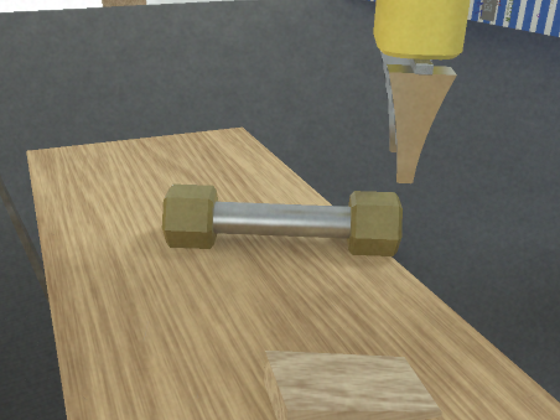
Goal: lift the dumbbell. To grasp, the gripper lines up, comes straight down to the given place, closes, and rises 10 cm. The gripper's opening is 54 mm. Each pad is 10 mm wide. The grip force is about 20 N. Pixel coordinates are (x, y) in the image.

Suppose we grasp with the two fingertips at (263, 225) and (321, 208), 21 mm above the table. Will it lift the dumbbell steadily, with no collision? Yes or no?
No
